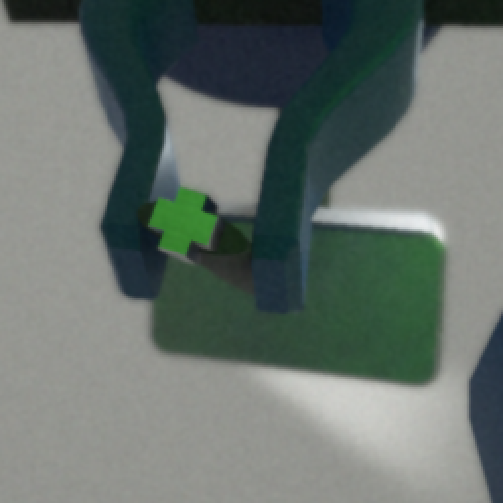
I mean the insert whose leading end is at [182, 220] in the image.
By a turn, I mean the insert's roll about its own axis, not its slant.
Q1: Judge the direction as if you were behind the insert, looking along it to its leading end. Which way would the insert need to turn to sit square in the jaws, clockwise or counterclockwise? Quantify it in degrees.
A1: 14 degrees clockwise
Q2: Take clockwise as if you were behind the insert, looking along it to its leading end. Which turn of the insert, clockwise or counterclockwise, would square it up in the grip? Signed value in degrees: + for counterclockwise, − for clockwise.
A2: -14
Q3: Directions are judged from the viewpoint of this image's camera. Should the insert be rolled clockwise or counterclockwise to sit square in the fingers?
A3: counterclockwise
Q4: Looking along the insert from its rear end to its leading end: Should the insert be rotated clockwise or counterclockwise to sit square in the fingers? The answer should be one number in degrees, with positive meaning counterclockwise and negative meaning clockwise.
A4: -14
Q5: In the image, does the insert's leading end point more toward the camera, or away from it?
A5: toward
